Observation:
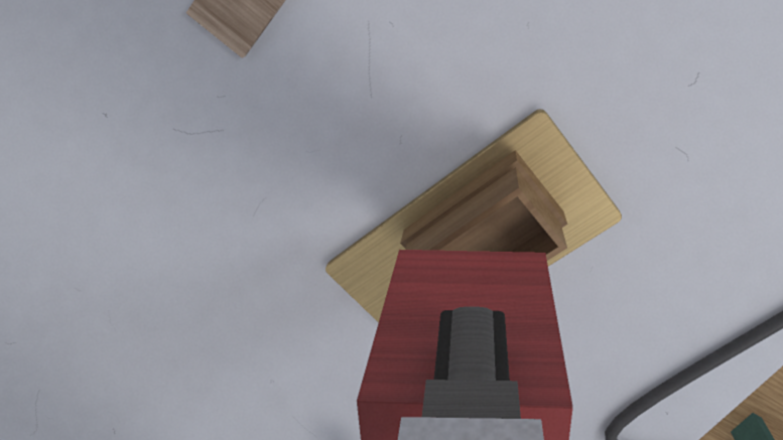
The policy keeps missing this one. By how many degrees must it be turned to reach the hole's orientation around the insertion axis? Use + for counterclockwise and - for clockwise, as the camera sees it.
39°

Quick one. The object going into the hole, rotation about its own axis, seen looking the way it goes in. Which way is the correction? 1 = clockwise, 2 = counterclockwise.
2

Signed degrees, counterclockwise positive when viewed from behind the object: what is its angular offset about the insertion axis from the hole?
-39

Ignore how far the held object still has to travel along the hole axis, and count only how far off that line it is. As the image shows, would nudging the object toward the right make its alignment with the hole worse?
No

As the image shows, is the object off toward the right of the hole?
No

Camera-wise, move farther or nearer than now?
Farther

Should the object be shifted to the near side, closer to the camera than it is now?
No

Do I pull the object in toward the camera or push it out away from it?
Push it out away from the camera, 3 mm.
